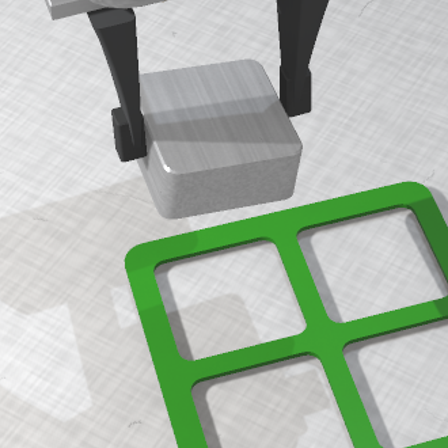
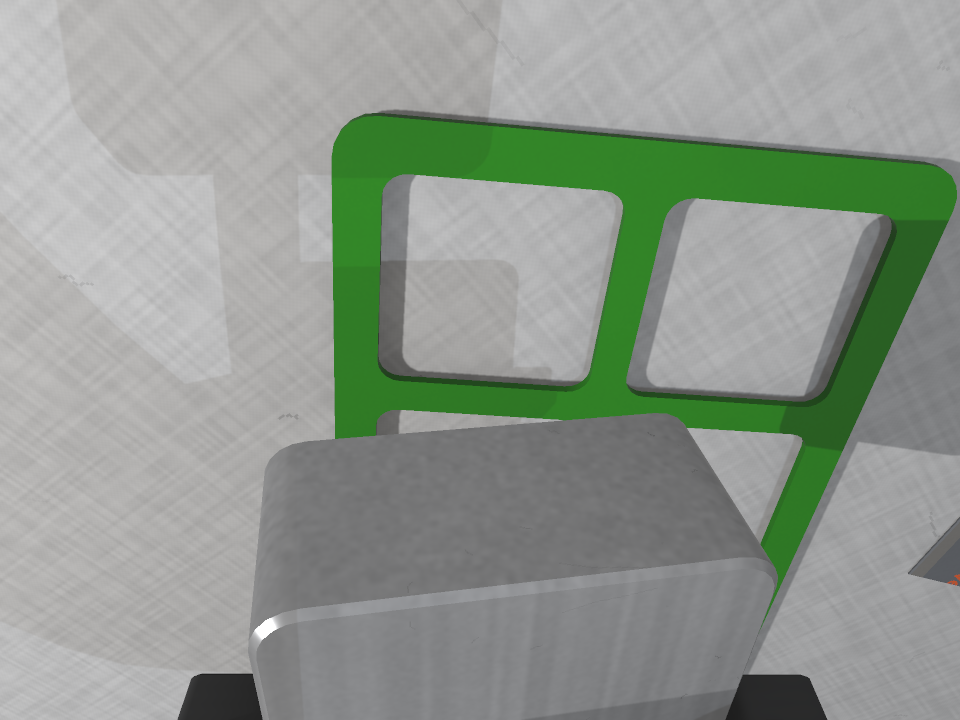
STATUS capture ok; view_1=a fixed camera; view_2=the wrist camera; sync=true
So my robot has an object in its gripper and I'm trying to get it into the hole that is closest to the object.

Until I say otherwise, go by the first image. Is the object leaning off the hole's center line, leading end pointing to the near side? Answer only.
Yes
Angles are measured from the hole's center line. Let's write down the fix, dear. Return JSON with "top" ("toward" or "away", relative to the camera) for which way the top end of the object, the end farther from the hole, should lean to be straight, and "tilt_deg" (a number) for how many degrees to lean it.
{"top": "toward", "tilt_deg": 2}
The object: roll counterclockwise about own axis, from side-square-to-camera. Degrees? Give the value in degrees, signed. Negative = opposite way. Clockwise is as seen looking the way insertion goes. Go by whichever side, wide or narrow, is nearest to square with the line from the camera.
24
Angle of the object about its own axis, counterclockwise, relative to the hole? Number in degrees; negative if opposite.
3
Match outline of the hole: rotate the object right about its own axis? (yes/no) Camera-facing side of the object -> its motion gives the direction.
No
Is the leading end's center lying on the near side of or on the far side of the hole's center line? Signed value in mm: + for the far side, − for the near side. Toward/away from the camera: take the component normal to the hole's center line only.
-0.9
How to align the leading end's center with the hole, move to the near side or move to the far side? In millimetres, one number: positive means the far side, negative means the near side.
0.9
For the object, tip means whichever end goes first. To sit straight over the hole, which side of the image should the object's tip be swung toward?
Right
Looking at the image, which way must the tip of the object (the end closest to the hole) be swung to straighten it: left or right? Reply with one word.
right
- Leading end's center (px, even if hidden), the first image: (207, 160)
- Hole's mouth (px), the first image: (229, 296)
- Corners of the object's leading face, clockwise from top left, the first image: (123, 124), (249, 104), (294, 197), (162, 221)
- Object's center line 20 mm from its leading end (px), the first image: (214, 116)
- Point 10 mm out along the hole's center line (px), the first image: (228, 278)
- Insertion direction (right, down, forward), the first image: [0.00, 0.72, 0.69]
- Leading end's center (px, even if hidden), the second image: (478, 571)
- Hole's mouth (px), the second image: (494, 292)
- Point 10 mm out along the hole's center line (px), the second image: (496, 317)
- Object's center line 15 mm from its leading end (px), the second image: (502, 683)
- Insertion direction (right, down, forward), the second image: [-0.02, -0.54, 0.84]
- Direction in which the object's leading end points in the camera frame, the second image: [-0.17, -0.55, 0.82]
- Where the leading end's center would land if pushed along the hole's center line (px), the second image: (471, 290)
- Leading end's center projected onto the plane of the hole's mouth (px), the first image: (216, 299)
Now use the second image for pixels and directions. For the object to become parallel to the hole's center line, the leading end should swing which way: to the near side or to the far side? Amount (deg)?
Far side, 1°
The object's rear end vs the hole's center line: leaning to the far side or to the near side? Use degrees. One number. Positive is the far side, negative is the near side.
1
